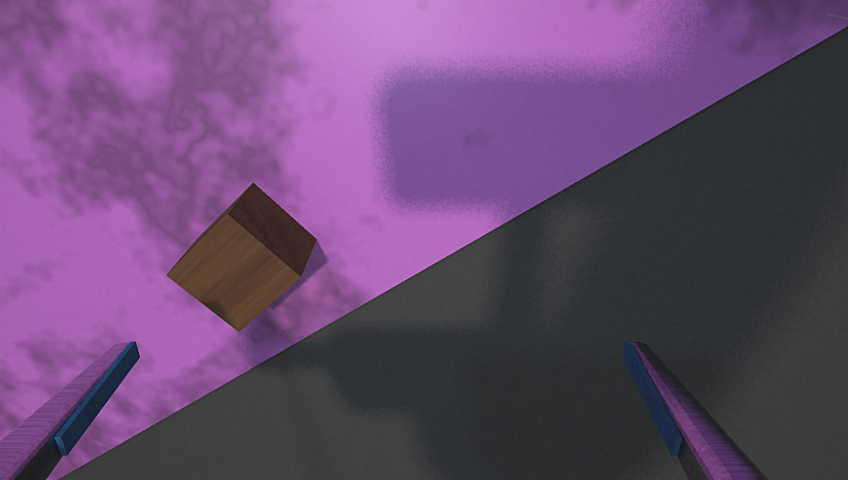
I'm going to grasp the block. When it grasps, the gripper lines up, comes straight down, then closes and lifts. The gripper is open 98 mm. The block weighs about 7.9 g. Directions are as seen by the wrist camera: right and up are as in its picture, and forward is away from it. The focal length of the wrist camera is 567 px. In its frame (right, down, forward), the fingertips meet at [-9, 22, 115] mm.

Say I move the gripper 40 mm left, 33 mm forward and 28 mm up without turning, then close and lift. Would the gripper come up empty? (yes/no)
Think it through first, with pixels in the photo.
Open fingertips: [47, 218] and [423, 217]
Their height above the table: 13 mm
Way in: clear.
The fingers overlap it by 10 mm from their tips.
They only catch its edge, so the first finger pushes it aside.
Answer: yes

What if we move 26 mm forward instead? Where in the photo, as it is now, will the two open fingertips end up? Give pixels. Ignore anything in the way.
[190, 328] and [586, 328]
